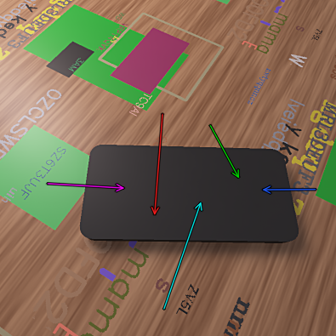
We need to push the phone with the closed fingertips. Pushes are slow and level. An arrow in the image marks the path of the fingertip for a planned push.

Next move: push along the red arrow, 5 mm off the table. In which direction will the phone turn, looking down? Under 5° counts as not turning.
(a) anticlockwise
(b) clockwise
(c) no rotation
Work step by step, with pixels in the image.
The push goes from [162, 114] to [154, 214].
In the image, it goes mostly down.
The center of mass is at [188, 191].
The push's line passes left of the center of mass.
Pushing down, left of the center of mass, turns it counterclockwise.
Answer: a
